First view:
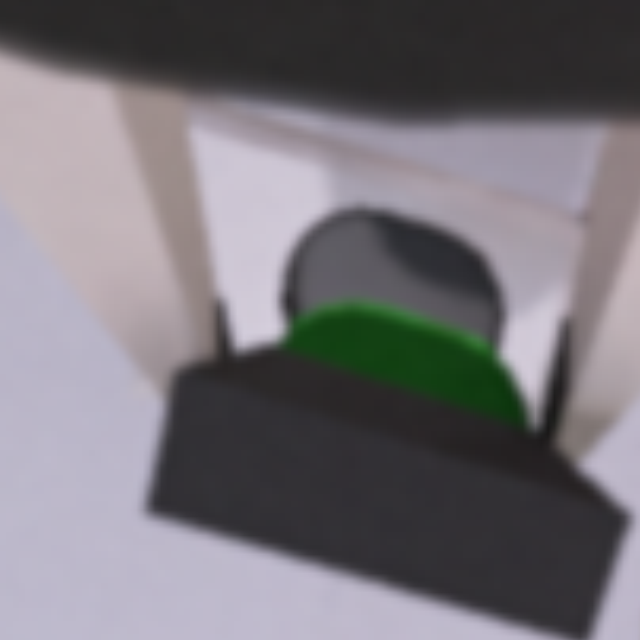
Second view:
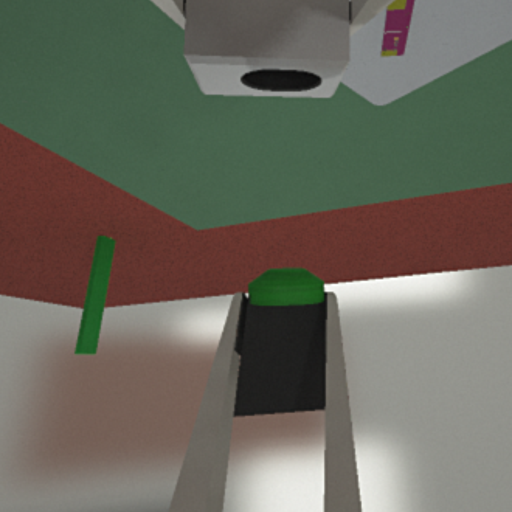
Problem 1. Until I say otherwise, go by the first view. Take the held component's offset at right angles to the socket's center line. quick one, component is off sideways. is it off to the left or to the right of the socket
to the right

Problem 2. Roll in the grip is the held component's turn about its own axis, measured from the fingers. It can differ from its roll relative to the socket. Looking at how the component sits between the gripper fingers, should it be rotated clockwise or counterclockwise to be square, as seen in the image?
Counterclockwise
